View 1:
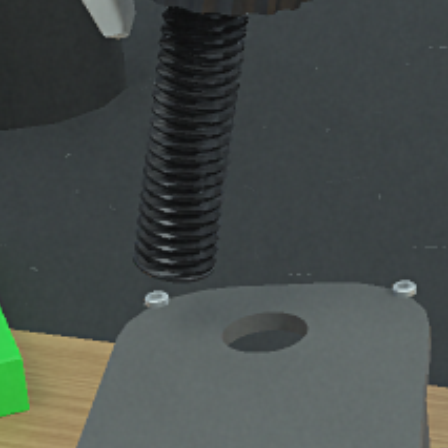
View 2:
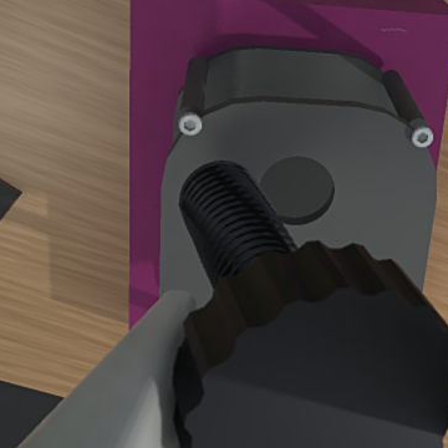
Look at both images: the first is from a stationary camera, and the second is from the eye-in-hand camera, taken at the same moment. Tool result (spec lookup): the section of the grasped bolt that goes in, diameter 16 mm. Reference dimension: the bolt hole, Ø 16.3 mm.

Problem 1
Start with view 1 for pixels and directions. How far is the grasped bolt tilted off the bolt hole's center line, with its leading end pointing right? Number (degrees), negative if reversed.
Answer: -13
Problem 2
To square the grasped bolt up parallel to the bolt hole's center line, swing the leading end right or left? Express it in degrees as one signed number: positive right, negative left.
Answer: +13
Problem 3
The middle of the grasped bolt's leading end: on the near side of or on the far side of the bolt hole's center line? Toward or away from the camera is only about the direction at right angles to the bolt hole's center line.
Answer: Far side
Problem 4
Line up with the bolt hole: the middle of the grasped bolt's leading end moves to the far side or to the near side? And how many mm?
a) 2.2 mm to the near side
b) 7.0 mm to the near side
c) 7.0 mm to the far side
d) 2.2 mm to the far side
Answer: b
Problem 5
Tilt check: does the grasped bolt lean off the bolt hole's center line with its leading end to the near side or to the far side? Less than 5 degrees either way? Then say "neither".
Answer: neither
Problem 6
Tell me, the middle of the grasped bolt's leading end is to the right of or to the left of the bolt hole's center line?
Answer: Left
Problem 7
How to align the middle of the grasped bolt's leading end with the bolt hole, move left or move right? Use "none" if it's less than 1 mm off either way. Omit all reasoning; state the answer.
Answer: Right
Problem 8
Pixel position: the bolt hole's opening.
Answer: [264, 332]
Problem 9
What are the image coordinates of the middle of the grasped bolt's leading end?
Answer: [173, 265]
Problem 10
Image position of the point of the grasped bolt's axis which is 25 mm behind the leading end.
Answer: [189, 143]
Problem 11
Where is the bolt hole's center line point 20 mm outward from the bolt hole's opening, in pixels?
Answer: [254, 234]
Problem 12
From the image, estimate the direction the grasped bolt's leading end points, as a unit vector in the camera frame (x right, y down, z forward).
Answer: [-0.13, 0.94, 0.31]
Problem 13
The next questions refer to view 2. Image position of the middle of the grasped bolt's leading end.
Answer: [218, 196]
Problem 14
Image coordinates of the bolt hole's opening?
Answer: [296, 191]
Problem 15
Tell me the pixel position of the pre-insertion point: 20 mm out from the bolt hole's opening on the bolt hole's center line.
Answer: [303, 234]
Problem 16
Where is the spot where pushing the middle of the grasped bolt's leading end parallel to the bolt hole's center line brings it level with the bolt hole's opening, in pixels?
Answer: [219, 170]
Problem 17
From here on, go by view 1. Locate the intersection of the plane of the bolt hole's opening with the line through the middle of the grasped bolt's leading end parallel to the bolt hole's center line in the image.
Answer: [181, 325]
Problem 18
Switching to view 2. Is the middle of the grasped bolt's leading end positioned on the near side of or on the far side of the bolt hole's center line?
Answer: Near side
